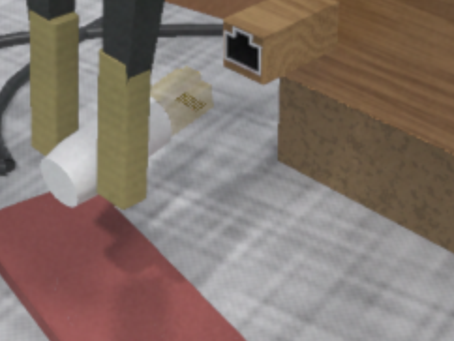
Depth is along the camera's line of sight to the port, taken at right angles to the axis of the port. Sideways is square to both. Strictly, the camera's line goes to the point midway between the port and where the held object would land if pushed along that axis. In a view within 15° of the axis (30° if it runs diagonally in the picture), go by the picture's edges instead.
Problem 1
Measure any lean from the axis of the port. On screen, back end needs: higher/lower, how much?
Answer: Higher, 7.5°
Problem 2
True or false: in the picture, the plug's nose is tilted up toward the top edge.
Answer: True
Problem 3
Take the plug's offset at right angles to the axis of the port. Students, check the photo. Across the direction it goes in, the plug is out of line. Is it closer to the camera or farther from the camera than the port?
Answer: Closer
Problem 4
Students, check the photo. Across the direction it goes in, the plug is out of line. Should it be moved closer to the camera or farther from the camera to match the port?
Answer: Farther
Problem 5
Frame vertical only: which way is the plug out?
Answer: Toward the bottom
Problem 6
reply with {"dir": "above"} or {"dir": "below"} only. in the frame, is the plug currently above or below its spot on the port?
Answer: {"dir": "below"}
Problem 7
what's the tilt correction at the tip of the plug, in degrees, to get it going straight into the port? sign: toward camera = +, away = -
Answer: -4.1°
